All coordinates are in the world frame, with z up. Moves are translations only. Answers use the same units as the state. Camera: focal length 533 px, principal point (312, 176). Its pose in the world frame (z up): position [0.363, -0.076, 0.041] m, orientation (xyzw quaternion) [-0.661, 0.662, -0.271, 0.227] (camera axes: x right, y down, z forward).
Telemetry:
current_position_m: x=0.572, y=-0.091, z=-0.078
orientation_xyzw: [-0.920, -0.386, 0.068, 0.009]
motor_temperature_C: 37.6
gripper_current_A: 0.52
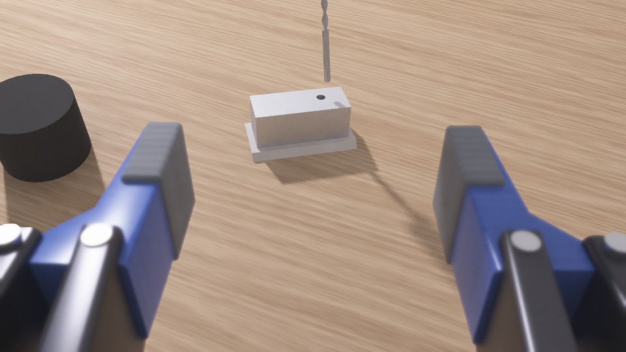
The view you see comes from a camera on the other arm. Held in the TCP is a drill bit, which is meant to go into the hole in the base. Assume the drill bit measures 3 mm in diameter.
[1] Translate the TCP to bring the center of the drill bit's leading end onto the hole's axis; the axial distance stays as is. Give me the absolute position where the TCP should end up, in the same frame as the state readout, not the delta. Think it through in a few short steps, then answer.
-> Now at x=0.572, y=-0.091, z=-0.078
Move by x=-0.001, y=0.003, z=0.000
x: 0.572 - 0.001 = 0.571
y: -0.091 + 0.003 = -0.088
z: -0.078 + 0.000 = -0.078
Answer: x=0.571, y=-0.088, z=-0.078
